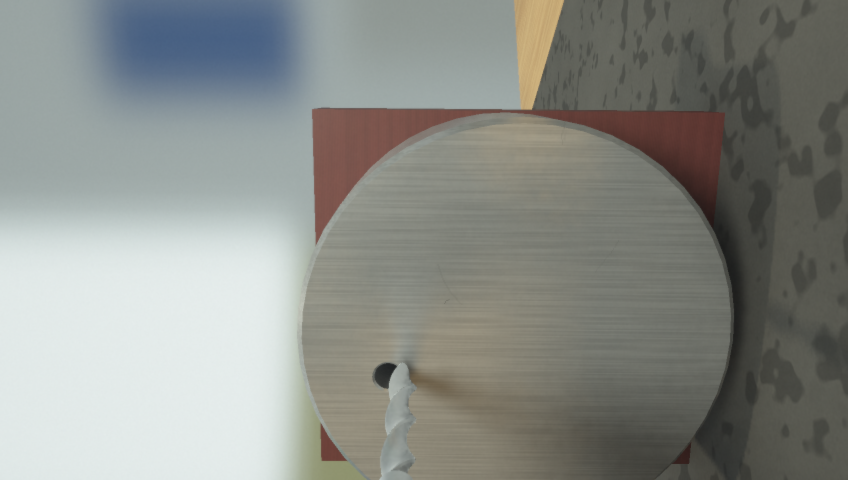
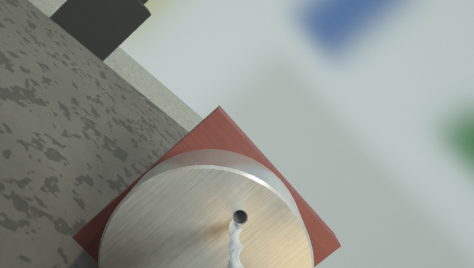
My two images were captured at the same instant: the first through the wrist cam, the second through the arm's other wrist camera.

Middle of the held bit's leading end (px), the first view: (403,375)
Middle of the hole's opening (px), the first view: (388,376)
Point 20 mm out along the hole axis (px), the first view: (381,432)
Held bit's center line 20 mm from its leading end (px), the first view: (400,427)
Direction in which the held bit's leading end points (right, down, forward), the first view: [0.00, -0.19, 0.98]
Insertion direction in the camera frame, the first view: [0.00, -0.21, 0.98]
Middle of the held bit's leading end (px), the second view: (235,225)
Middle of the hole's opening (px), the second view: (239,217)
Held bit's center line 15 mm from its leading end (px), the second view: (235,247)
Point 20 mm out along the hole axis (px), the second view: (239,244)
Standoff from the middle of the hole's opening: 1.2 mm
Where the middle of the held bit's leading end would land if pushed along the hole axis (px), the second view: (235,224)
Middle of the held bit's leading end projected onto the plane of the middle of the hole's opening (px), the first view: (403,372)
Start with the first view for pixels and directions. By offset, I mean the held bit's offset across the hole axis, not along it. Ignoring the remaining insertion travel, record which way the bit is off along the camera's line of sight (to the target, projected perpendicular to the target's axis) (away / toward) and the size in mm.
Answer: Toward, 1.1 mm
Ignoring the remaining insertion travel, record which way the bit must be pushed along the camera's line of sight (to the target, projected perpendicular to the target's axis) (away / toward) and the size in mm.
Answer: Away, 1.1 mm
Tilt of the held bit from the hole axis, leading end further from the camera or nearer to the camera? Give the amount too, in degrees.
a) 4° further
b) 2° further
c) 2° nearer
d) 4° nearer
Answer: b
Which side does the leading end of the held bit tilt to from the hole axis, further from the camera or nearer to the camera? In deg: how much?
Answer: Further, 2°
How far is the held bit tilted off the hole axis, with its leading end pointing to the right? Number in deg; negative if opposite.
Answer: 0
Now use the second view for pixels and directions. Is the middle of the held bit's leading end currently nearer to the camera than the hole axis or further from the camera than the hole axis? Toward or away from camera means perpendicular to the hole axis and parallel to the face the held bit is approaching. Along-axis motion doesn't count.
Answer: Further
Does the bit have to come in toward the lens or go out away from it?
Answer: in
